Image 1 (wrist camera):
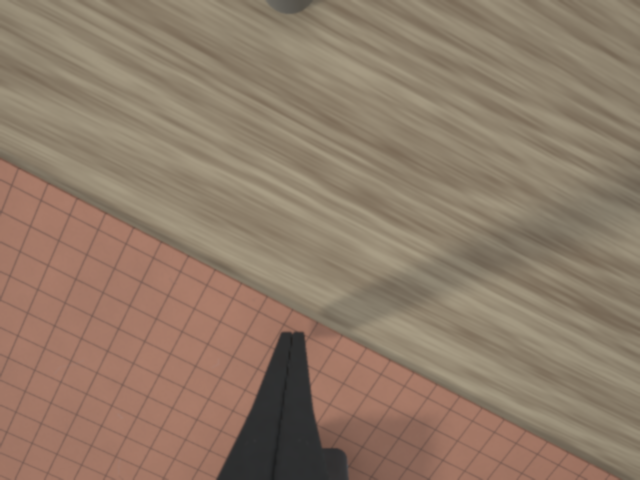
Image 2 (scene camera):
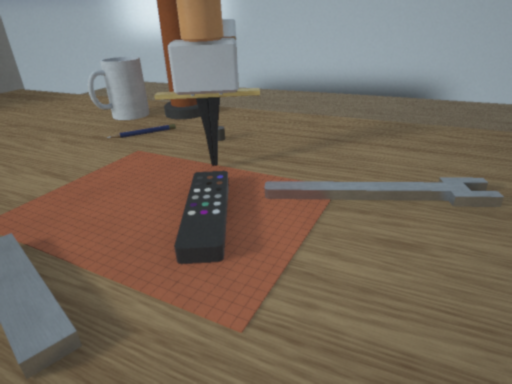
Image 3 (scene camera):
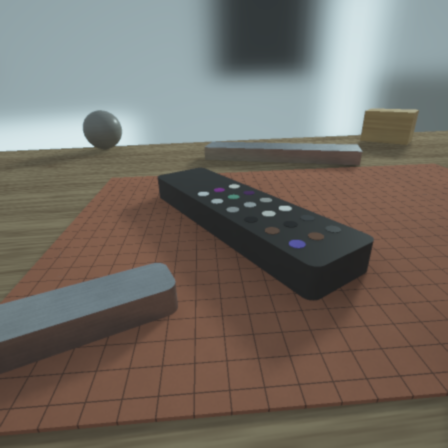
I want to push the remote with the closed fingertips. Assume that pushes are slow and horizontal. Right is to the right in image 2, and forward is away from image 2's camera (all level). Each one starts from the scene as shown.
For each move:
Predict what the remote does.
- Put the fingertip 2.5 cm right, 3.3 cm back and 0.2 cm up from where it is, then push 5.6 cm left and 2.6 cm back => It slides, and turns counterclockwise by about 15° (seen from above).
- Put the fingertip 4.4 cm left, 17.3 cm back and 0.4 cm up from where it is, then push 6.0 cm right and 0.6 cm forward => It slides, and turns counterclockwise by about 20° (seen from above).
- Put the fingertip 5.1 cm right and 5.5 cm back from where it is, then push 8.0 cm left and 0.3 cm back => It slides, and turns counterclockwise by about 30° (seen from above).
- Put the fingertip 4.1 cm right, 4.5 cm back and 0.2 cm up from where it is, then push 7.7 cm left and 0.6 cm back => It slides, and turns counterclockwise by about 30° (seen from above).
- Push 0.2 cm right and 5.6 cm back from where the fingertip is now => It slides along with almost no turn.
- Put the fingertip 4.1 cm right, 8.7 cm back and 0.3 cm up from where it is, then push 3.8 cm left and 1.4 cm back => It slides, and turns counterclockwise by about 15° (seen from above).
